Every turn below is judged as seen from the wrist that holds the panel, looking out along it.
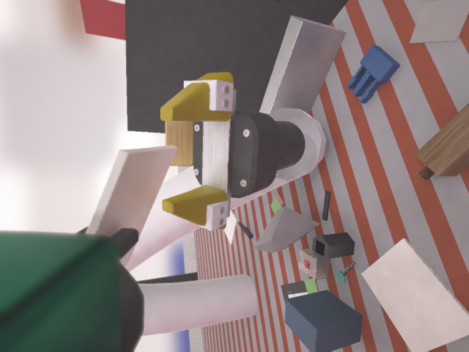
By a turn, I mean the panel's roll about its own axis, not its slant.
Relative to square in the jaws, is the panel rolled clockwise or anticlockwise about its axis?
Clockwise
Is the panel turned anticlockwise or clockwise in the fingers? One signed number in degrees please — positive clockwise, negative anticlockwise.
21.8
